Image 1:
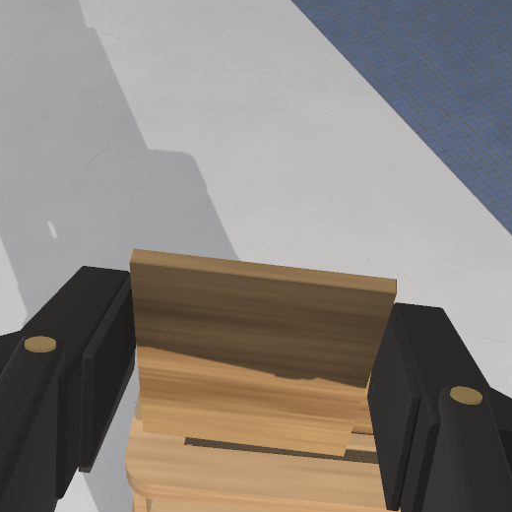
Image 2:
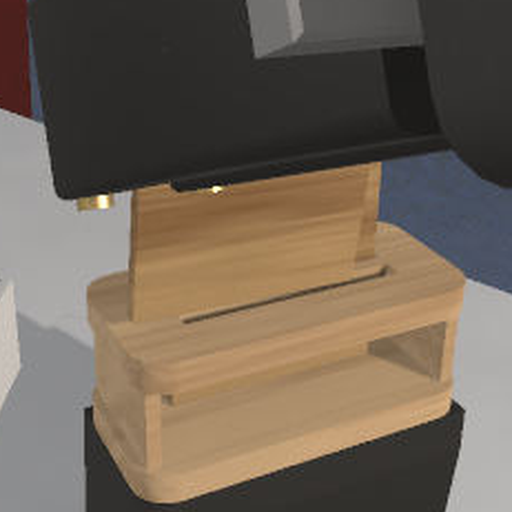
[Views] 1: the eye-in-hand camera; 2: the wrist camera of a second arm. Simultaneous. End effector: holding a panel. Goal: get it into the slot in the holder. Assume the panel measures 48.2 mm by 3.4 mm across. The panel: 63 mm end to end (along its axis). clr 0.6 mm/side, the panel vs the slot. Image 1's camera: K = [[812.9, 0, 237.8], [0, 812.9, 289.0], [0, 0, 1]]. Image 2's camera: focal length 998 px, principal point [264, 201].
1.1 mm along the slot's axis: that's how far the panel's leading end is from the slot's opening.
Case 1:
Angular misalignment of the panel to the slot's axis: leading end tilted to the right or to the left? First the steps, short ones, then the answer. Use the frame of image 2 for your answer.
Leading end at [244, 297]
20 mm back along its center line: [253, 209]
If it were straight, that would be at [246, 206]
The difference has a component of 7.7 px to the right
At about 5.23 px/mm, that's 7.7 / 5.23 = 1.5 mm
Its tail end leans asin(1.5 / 20) = 4° that way, so its leading end points to the left
So: left
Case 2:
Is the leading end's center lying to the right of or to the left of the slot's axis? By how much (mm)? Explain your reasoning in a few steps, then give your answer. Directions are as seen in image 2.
Leading end at [244, 297], slot at [292, 291]
Gap along the axis ≈ 1.1 mm
Pushed straight in, it lands at [244, 301]
Its miss has a component of 47.6 px to the left
Scale that way ≈ 4.94 px/mm
Offset = 47.6 / 4.94 = 9.6 mm
So: 9.6 mm left
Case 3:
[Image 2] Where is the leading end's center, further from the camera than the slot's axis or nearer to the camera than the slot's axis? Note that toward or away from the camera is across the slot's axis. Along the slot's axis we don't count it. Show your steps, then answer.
Image 2: leading end at [244, 297], slot at [292, 291]
Image 1: leading end at [243, 438], slot at [287, 446]
Let g be the gap along the axis, d the offset away from image 2's camera, and s the offset to the right in image 2
s ≈ -9.6 mm
In image 2 it looks -1.4 mm out along the axis: 0.87 g + 0.49 d + 0.01 s = -1.4
In image 1 it looks 0.6 mm out along the axis: 0.56 g + 0.75 d - 0.35 s = 0.6
Solving: g = 1.0 mm, d = -4.4 mm
So: nearer
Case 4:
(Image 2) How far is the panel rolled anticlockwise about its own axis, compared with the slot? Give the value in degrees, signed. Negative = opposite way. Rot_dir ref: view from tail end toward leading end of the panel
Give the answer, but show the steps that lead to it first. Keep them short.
Across its leading end, its midline runs from [130, 320] to [347, 276]
Matched to the slot, that would run from [130, 320] to [346, 276]
So it's rolled about 0°
So: 0
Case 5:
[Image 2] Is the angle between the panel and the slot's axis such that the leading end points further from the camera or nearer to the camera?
further
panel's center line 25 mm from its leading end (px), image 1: [250, 382]
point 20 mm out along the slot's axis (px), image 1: [294, 396]
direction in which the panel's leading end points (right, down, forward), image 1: [-0.05, 0.63, 0.78]
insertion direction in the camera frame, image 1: [-0.03, 0.70, 0.71]
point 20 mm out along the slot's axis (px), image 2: [295, 202]
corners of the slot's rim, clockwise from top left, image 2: [175, 313], [387, 263], [399, 272], [185, 324]
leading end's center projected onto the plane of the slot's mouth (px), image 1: [243, 440]
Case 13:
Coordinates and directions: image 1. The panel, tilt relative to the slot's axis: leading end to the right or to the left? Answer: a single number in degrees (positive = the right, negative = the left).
-2
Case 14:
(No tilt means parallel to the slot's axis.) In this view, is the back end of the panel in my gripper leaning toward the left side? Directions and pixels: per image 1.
No
